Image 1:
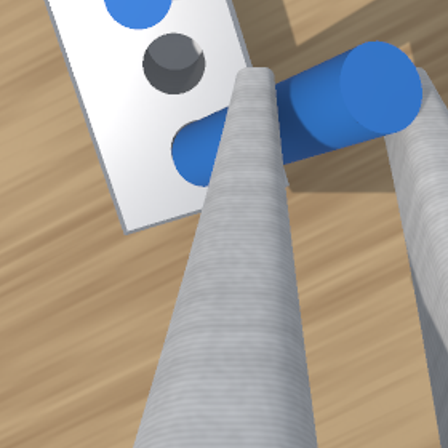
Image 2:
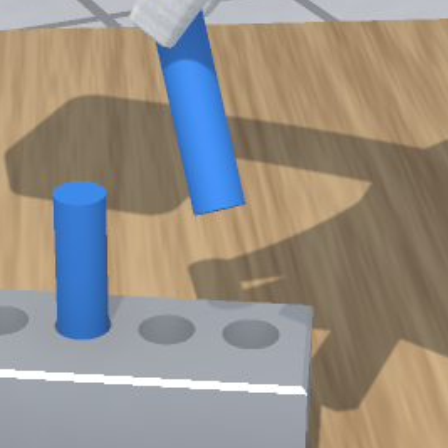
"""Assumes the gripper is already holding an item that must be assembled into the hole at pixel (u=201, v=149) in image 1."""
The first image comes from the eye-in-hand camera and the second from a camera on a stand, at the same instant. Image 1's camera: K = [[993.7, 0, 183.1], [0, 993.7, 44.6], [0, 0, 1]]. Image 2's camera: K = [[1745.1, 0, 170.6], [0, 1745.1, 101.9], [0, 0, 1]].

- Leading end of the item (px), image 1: [202, 153]
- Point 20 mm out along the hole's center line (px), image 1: [204, 191]
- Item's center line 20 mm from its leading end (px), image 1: [269, 128]
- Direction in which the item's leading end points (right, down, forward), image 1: [-0.35, 0.24, 0.91]
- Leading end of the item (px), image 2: [219, 209]
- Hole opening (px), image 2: [250, 334]
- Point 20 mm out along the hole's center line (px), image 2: [252, 224]
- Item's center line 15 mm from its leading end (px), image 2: [199, 117]
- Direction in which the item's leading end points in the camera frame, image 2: [0.22, 0.97, -0.09]
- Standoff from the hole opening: 21.6 mm
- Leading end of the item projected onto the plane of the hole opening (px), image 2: [218, 327]
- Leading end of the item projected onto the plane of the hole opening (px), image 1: [200, 113]
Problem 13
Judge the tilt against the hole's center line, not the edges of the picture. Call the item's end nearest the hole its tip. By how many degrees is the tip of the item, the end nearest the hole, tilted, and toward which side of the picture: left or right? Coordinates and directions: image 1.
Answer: 21° to the left
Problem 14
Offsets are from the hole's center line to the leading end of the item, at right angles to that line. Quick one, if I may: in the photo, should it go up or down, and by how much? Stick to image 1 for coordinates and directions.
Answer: Down, 5.5 mm
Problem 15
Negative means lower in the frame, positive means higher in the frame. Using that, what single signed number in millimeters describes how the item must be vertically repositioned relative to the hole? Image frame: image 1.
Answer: -5.5 mm
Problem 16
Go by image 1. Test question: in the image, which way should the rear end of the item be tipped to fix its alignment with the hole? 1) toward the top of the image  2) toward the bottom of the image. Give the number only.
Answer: 2
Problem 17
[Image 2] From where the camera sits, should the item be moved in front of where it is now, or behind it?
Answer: in front
